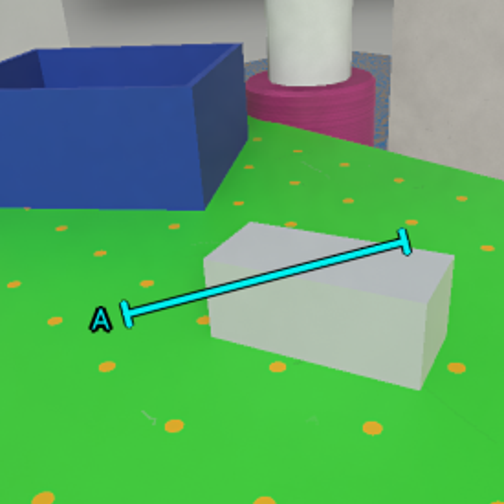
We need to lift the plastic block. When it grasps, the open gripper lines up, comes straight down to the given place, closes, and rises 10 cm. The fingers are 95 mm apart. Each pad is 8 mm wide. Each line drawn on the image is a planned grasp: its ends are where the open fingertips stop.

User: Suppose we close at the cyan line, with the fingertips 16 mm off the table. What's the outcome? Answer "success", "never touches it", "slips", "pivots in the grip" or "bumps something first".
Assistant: success
